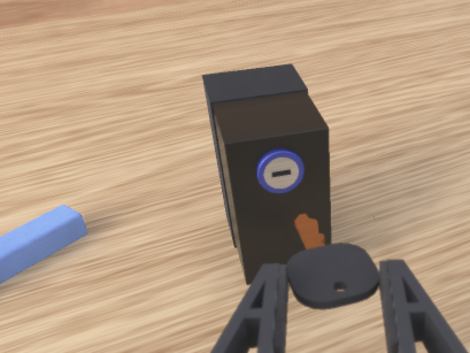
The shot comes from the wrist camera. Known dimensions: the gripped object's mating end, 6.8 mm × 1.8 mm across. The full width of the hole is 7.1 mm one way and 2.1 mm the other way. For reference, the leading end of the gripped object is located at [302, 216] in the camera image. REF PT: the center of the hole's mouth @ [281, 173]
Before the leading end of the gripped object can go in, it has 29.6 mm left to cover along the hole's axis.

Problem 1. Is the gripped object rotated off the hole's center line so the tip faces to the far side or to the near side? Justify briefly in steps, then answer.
If it were straight, the gripped object would be seen about 37° from end-on
It's seen about 35° from end-on
Its tail end leans 37 - 35 = 2° to the near side, so its tip points to the far side
Answer: Far side
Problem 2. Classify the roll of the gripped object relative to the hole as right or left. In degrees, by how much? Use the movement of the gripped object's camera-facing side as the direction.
Left, 1°
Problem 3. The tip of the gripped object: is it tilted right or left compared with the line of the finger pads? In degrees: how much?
Left, 16°
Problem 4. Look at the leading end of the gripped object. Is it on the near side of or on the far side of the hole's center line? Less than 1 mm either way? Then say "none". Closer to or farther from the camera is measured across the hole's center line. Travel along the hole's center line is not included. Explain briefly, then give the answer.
Tip at [302, 216], hole at [281, 173]
Gap along the axis ≈ 29.6 mm
Pushed straight in, it lands at [283, 171]
Its miss has a component of 1.1 px to the near side
Scale that way ≈ 2.39 px/mm
Offset = 1.1 / 2.39 = 0.5 mm
Answer: none
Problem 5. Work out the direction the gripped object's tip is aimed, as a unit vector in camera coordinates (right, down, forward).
[-0.30, -0.59, 0.75]
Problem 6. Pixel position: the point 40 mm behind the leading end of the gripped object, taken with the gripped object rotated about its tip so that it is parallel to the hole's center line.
[337, 297]
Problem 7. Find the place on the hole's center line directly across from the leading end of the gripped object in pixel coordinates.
[300, 218]
